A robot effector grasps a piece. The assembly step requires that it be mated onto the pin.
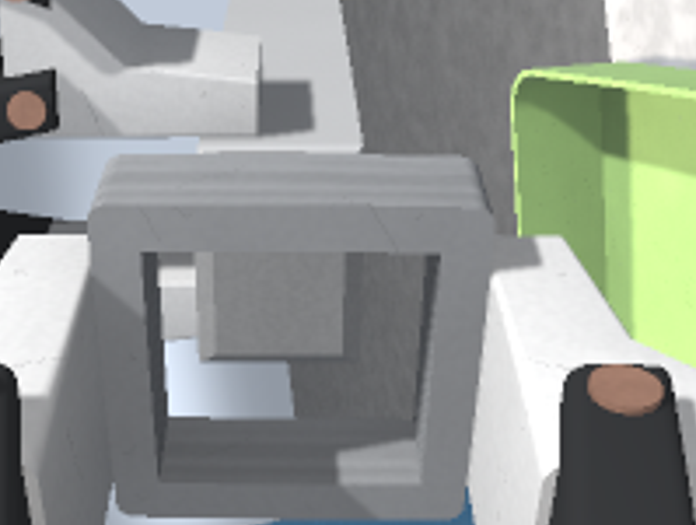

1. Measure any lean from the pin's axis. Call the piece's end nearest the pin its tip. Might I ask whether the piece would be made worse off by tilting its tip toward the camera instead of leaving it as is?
Yes
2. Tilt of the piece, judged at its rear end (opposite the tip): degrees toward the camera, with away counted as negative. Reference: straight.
-3.4°
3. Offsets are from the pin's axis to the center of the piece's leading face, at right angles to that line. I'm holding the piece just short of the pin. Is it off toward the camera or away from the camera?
It's off toward the camera.
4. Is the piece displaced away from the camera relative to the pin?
No
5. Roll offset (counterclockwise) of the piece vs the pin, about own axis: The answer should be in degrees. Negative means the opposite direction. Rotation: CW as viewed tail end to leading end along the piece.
0.0
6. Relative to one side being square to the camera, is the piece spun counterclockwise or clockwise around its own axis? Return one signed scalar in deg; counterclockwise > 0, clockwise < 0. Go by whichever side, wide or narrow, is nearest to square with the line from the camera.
+0.8
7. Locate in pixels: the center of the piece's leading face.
[291, 313]
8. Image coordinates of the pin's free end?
[278, 299]
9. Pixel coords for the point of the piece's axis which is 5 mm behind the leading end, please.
[290, 346]
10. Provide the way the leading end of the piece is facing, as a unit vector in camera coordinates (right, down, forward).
[0.02, -0.59, 0.81]
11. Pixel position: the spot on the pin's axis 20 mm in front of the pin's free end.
[276, 405]
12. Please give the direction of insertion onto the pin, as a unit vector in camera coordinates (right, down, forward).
[0.01, -0.54, 0.84]
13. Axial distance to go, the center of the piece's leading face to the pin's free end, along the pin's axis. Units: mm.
19.7 mm
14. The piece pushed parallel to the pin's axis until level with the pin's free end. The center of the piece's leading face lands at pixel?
[291, 219]
